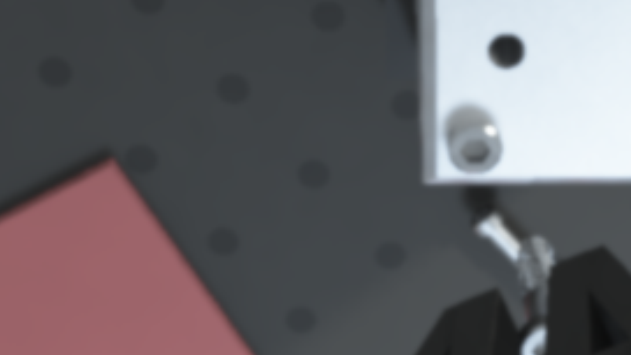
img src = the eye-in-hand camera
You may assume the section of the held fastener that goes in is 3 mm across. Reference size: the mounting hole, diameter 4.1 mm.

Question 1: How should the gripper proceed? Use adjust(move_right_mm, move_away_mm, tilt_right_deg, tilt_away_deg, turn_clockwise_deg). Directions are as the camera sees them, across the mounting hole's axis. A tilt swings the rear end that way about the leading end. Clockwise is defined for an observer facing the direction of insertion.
adjust(0.0, -0.1, 0, 1, 0)
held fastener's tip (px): (534, 251)
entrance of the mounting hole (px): (506, 51)
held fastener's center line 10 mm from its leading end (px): (542, 309)
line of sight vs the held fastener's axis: 29 deg
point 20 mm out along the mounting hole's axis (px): (517, 134)
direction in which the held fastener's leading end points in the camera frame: [-0.07, -0.50, 0.86]
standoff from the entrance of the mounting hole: 0.0431 m
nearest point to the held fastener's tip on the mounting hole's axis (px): (533, 250)
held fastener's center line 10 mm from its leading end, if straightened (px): (542, 310)
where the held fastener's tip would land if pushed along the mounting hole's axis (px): (506, 52)
